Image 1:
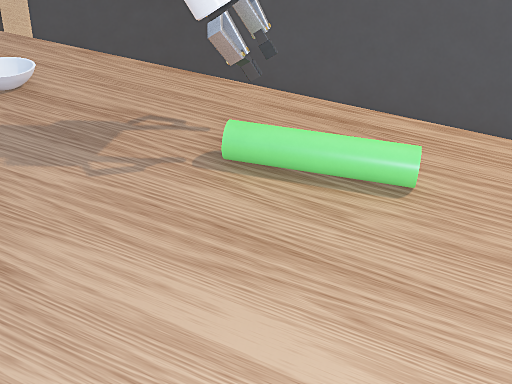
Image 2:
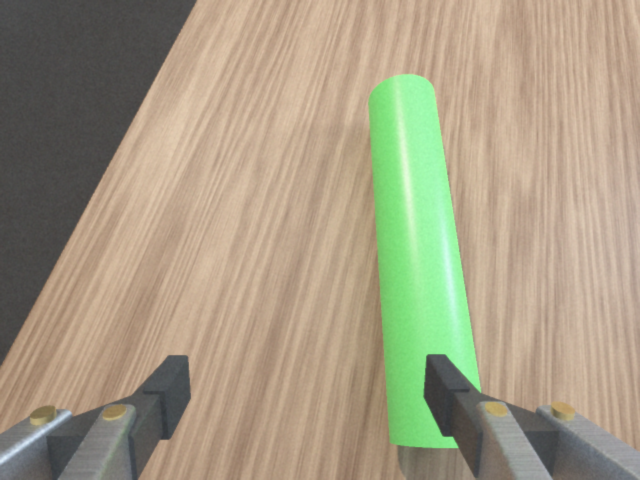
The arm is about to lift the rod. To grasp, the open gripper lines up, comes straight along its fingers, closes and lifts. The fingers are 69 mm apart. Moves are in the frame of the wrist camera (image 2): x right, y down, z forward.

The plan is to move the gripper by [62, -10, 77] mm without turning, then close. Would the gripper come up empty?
No.

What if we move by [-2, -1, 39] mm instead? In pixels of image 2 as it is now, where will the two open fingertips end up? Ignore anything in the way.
[218, 338] and [392, 338]

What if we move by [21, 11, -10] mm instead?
[257, 432] and [512, 429]
